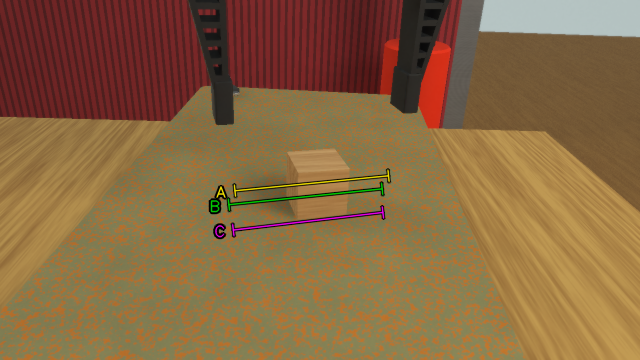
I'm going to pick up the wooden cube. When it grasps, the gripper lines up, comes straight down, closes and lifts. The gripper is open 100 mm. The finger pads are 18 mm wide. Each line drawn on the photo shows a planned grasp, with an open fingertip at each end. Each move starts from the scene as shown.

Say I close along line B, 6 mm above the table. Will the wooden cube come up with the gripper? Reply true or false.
true

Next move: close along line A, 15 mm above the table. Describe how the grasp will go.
It's held firmly, and lifts cleanly.
